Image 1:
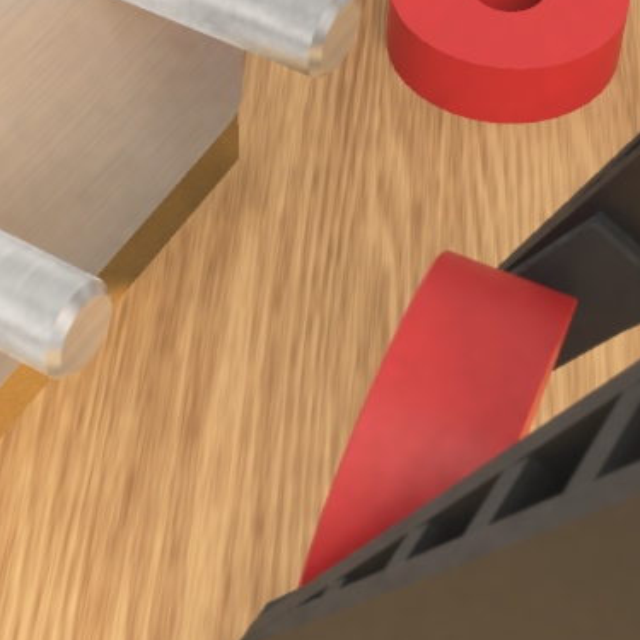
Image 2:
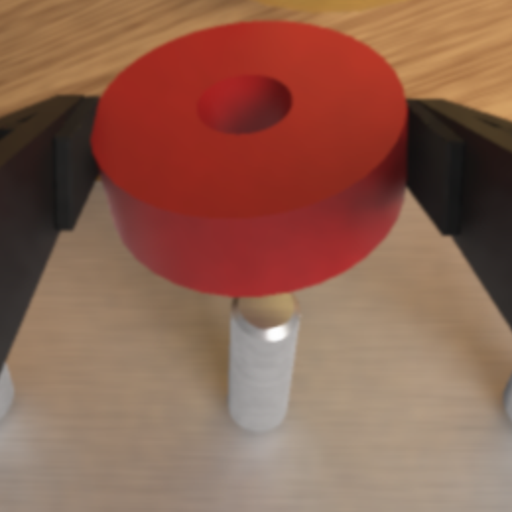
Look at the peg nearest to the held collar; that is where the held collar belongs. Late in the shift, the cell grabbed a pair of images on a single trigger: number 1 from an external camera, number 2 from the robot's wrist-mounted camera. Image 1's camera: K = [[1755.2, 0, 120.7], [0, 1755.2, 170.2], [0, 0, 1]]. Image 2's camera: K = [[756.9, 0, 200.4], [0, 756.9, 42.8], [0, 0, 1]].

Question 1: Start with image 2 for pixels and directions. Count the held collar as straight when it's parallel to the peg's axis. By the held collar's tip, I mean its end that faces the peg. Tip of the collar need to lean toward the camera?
No

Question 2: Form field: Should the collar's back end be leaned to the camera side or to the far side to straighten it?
The back end should be leaned 5° to the camera side.

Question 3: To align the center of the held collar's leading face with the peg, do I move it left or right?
right

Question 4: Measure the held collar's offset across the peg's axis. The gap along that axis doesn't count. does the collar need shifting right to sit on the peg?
yes

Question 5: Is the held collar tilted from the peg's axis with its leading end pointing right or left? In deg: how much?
right, 9 degrees

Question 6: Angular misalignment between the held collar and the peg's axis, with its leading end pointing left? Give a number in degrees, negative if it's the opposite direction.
-9

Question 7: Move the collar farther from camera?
Yes

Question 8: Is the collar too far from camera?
No
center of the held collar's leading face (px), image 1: x=370, y=444
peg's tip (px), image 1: x=86, y=334
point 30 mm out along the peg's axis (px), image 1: x=306, y=446
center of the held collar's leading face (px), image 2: x=254, y=177
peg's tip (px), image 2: x=266, y=304
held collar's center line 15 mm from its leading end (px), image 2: x=244, y=103
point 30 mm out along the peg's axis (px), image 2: x=275, y=199
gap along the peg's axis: 36.1 mm
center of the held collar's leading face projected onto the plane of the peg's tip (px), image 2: x=246, y=307
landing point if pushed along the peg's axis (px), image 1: x=103, y=310

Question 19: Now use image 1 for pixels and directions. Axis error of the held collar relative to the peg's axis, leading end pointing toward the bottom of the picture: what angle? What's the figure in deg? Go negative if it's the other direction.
4

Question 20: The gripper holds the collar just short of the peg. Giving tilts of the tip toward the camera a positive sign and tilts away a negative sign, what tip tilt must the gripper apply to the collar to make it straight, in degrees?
-9°

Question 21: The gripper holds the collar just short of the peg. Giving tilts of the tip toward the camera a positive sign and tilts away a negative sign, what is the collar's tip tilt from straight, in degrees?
+9°
